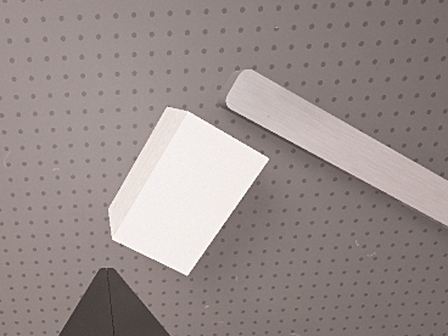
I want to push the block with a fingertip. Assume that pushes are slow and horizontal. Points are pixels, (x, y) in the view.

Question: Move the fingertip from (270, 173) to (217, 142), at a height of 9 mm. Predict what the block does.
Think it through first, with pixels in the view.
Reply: In the view, it goes mostly left.
The center of mass is at (176, 187). Projected to the push's height, it's at (171, 181).
The push's line passes above the center of mass.
Pushing left, above the center of mass, turns it counterclockwise.
Answer: It slides, and turns counterclockwise by about 25° (seen from above).
